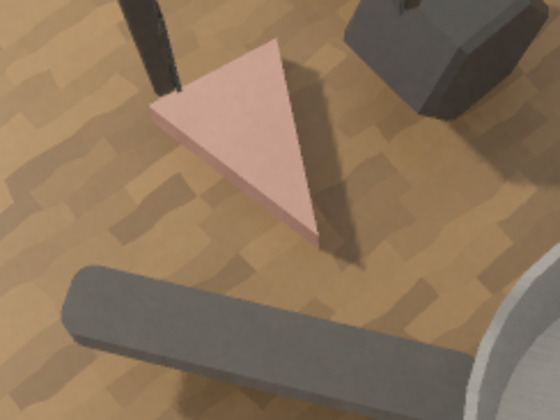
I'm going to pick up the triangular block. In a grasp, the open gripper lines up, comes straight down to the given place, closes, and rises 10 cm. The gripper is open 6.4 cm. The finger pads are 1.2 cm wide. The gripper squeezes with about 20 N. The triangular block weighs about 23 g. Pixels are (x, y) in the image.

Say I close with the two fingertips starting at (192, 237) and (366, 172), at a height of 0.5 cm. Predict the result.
It's held firmly, and lifts cleanly.
